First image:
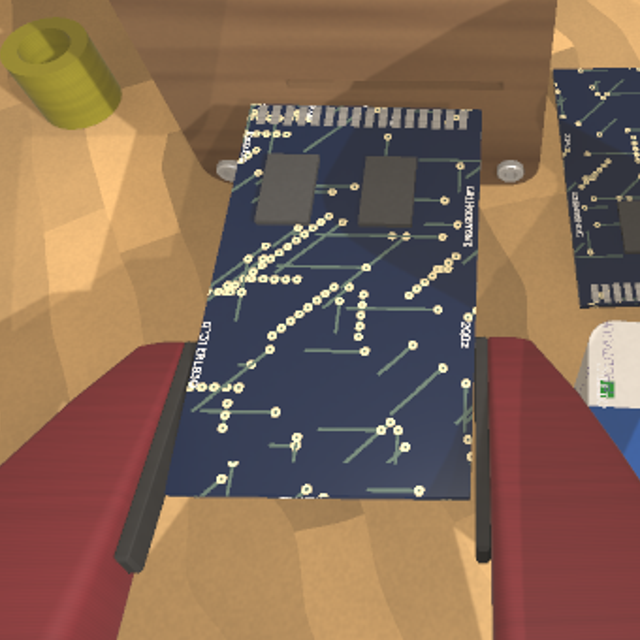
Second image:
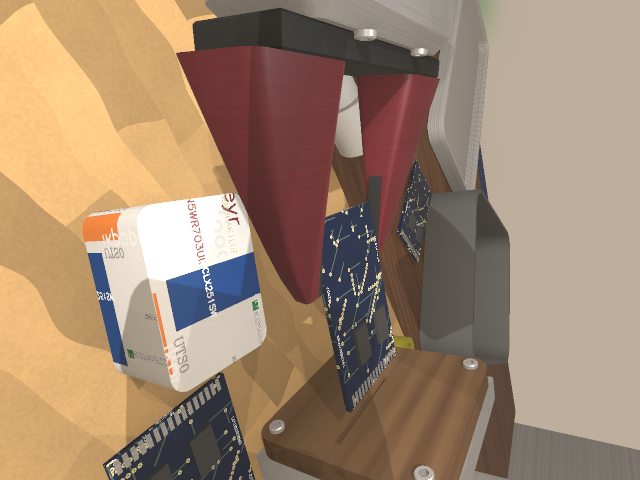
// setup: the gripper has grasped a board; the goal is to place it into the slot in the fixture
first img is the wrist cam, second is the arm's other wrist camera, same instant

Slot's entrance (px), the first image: (395, 85)
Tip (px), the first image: (367, 109)
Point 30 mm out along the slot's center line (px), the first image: (383, 242)
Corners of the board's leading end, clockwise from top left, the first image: (251, 102), (482, 108), (482, 115), (254, 109)
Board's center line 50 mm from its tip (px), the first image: (326, 437)
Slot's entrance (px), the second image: (363, 406)
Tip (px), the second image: (373, 380)
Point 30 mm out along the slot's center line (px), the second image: (349, 323)
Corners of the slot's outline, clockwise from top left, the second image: (382, 376), (387, 376), (340, 444), (334, 442)
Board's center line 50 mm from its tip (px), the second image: (345, 233)
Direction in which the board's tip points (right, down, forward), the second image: [0.20, 0.97, 0.17]
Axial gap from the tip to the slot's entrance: 8.3 mm
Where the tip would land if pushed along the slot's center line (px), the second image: (377, 402)
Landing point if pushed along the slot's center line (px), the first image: (372, 69)
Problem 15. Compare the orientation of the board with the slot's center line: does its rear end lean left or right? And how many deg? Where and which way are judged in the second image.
Left, 1.1 degrees
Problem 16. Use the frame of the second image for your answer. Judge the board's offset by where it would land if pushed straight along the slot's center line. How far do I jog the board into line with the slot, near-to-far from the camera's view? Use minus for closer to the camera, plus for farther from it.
-1.0 mm
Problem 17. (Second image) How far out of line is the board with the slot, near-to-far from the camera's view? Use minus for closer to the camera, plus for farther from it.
+1.0 mm
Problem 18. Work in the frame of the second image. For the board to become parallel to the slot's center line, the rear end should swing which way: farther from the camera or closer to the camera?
Closer
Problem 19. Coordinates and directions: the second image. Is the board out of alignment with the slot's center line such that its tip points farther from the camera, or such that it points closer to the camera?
Closer
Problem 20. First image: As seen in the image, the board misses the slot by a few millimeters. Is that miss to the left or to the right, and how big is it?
To the left, 3.9 mm
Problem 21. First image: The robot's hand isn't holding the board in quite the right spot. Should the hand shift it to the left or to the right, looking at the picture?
It should shift it to the right.
